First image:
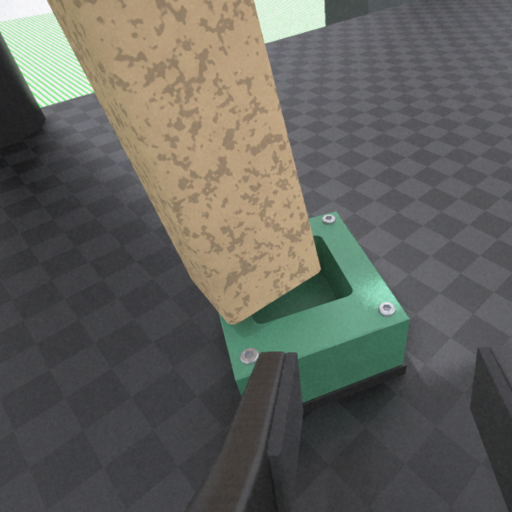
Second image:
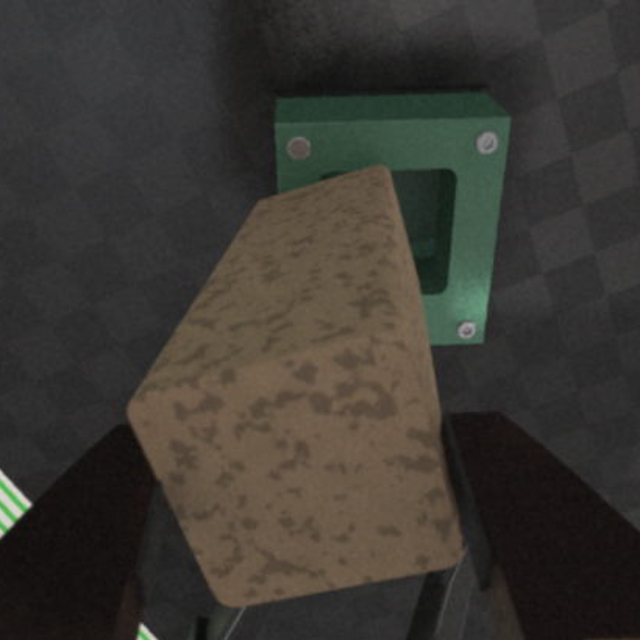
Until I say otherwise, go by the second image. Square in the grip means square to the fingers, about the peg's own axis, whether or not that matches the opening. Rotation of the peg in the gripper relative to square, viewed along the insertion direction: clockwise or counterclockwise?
Counterclockwise
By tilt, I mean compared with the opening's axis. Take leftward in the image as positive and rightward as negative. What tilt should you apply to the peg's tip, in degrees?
4.1°
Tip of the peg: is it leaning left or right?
Right.
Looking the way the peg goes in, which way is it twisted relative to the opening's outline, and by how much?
Counterclockwise, 16.4°
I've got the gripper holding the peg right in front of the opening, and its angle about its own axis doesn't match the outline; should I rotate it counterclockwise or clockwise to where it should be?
Rotate it 16.4° clockwise.
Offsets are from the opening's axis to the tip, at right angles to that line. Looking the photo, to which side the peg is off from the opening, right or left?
Left
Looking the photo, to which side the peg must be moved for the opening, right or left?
Right
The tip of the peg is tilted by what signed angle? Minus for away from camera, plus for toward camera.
-8.2°
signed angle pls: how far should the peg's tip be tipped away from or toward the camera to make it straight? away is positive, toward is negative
-8.2°
